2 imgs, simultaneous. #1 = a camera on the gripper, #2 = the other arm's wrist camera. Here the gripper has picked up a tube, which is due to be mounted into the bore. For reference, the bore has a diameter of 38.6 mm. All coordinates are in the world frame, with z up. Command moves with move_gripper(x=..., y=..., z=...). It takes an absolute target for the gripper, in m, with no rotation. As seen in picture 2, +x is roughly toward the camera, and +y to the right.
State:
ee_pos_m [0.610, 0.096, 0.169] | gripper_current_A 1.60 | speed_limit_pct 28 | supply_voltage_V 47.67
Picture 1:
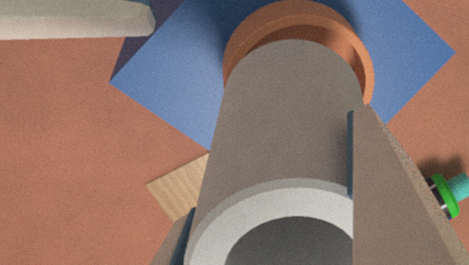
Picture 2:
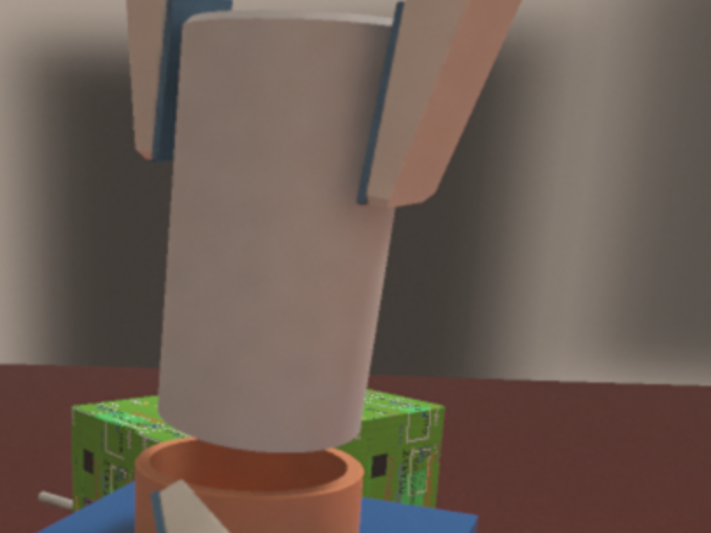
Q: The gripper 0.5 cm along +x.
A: move_gripper(x=0.615, y=0.096, z=0.169)
